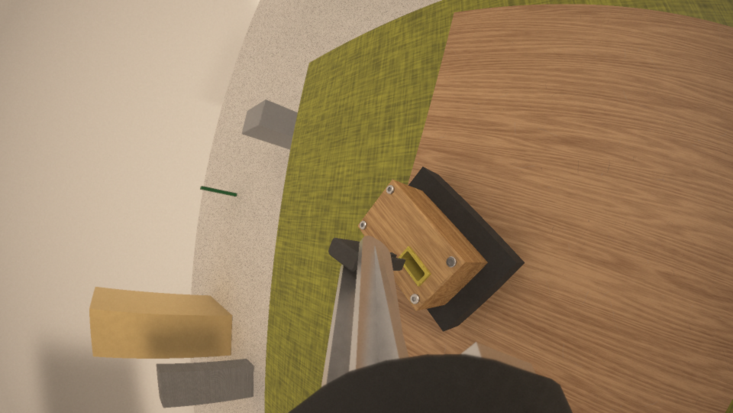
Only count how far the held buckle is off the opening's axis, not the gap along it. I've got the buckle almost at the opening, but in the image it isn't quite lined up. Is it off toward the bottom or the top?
top
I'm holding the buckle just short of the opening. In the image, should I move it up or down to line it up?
down
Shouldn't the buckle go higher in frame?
No
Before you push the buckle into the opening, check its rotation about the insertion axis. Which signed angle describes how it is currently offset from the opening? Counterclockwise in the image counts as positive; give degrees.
+23°
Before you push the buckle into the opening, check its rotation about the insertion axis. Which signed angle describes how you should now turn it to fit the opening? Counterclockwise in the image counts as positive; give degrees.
-23°
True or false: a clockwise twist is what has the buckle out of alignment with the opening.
False
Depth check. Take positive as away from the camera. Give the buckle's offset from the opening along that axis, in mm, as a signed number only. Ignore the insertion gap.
+3.5
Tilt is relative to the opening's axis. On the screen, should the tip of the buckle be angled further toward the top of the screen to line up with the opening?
Yes
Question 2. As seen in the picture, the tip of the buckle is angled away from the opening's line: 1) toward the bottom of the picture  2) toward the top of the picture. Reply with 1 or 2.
1
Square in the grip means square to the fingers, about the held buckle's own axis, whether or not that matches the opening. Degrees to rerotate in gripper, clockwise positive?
+23°
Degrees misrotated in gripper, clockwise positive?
-23°
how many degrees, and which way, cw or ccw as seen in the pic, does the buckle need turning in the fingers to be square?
23° cw
